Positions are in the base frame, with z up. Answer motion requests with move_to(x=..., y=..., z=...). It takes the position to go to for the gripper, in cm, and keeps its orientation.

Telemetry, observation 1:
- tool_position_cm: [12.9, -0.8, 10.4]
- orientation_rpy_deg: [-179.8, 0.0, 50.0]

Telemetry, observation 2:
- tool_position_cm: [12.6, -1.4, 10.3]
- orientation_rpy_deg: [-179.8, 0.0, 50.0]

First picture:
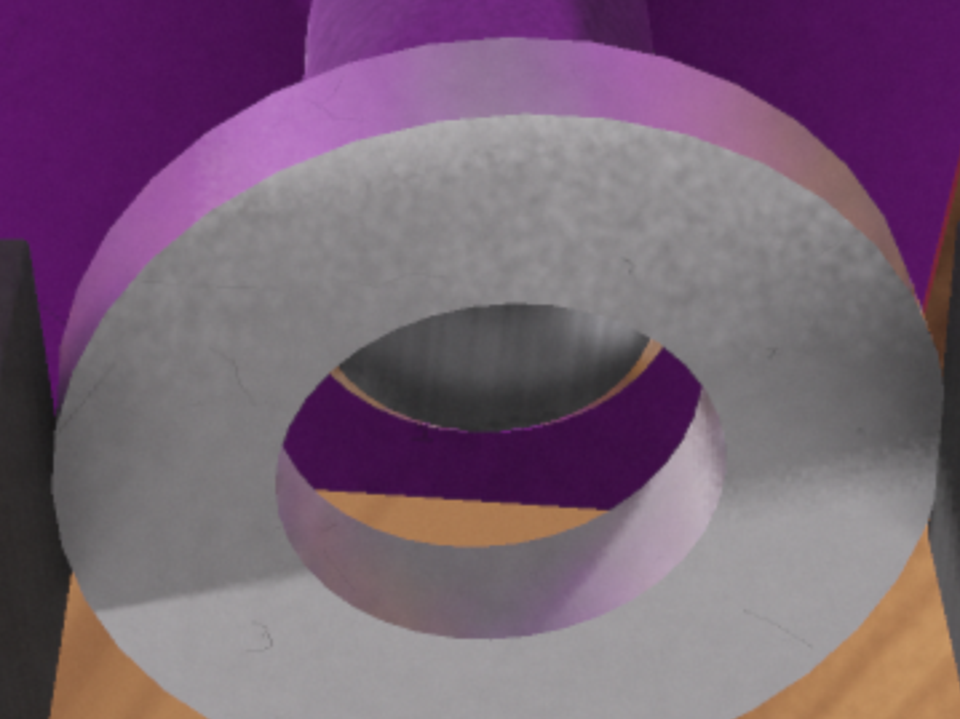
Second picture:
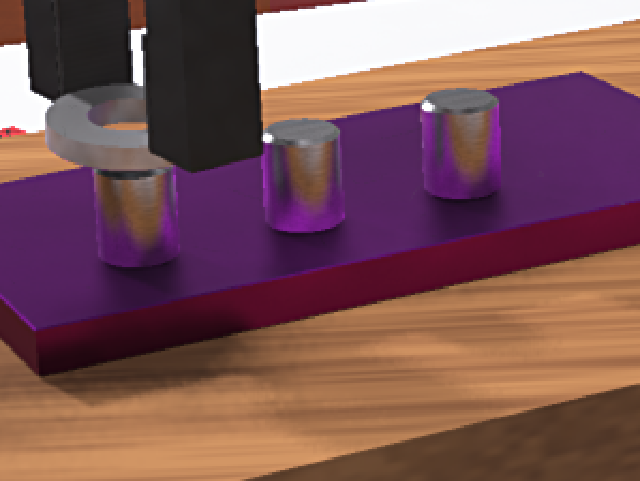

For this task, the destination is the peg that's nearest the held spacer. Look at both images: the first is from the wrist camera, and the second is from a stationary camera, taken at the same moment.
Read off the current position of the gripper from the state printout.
[12.6, -1.4, 10.3]
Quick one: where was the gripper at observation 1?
[12.9, -0.8, 10.4]
